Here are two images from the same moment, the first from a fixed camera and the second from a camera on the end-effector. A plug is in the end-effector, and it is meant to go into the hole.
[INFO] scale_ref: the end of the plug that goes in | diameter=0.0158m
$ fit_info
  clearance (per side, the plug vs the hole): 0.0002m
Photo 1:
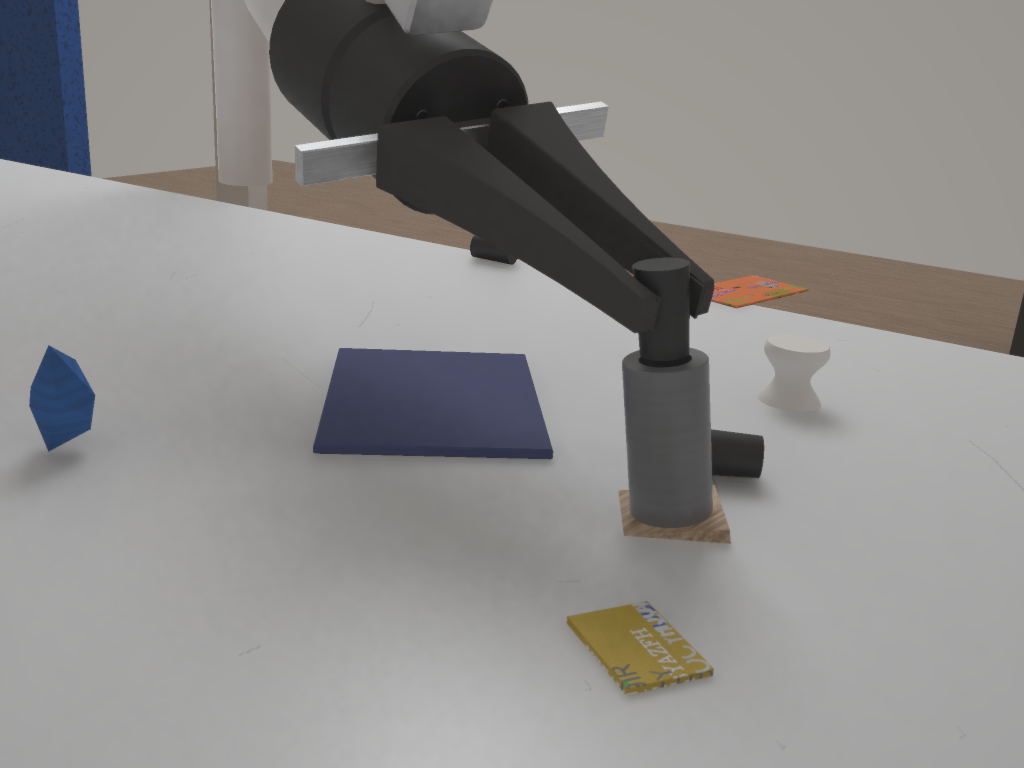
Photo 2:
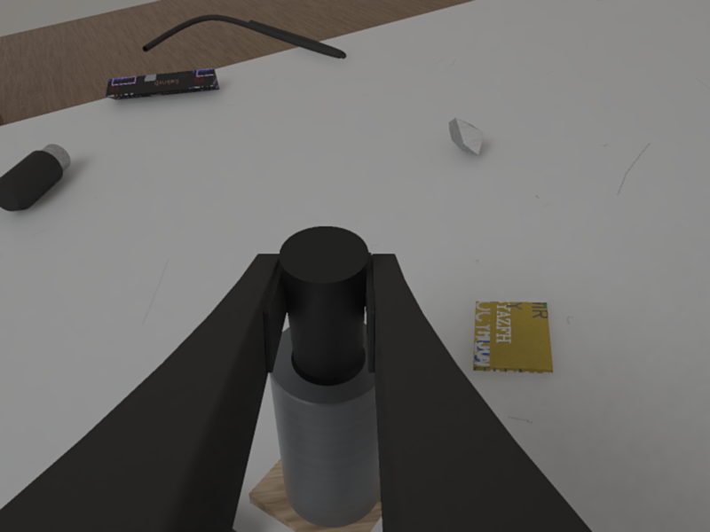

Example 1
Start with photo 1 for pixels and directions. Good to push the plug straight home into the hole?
Yes. It's lined up and straight, so guide it straight in.
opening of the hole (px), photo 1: (665, 358)
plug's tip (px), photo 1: (664, 353)
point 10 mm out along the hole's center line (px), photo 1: (663, 327)
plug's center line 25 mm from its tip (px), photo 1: (661, 272)
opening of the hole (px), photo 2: (328, 356)
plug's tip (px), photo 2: (328, 351)
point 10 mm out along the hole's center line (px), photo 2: (327, 324)
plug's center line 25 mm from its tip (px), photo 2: (324, 263)
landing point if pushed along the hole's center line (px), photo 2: (328, 356)
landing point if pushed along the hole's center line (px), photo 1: (664, 358)
